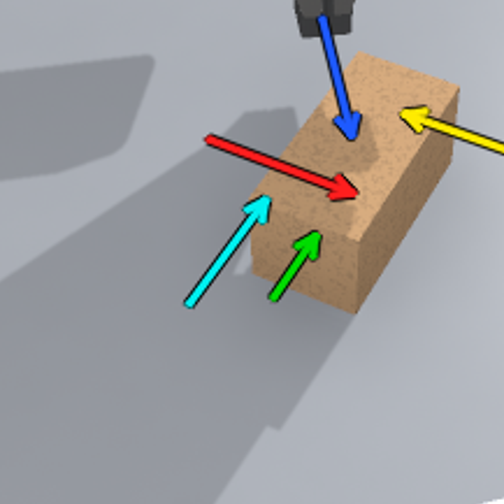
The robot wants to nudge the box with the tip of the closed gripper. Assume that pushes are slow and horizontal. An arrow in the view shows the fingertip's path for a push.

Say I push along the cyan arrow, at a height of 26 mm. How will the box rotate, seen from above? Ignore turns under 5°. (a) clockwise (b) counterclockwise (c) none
a

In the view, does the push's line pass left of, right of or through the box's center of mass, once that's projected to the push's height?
Left of it

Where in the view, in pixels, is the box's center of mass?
(357, 178)

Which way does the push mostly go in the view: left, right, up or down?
up

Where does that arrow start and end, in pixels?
From (189, 304) to (265, 200)
